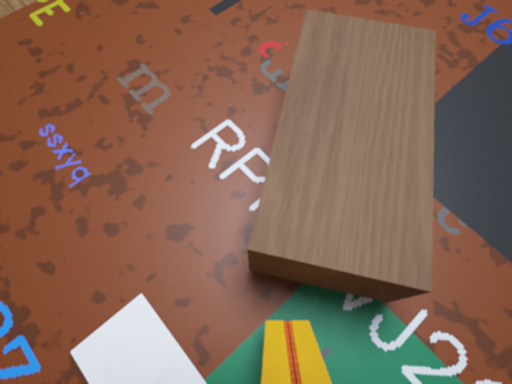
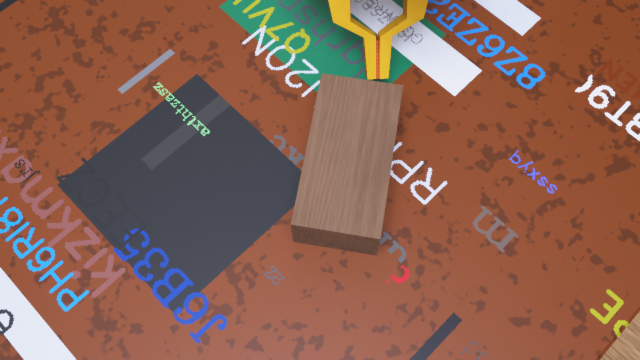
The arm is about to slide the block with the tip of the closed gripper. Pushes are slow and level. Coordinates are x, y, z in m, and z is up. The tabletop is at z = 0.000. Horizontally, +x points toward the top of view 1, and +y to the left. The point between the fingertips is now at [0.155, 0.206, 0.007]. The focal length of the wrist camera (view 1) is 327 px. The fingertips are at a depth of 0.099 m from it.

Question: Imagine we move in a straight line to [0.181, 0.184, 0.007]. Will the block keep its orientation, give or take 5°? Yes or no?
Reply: No
